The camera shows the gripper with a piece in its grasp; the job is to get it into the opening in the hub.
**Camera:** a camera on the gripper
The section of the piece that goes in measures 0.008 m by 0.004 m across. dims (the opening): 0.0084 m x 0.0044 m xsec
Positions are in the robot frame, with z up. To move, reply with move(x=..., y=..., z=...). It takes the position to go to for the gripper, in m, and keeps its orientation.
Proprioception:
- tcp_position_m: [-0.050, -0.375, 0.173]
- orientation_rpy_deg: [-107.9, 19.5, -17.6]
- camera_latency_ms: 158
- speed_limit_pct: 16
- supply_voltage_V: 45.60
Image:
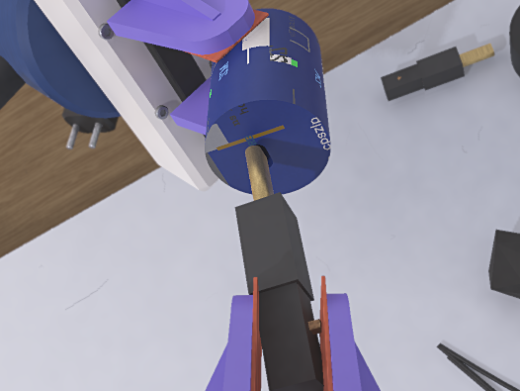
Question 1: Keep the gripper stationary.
move(x=-0.050, y=-0.375, z=0.173)
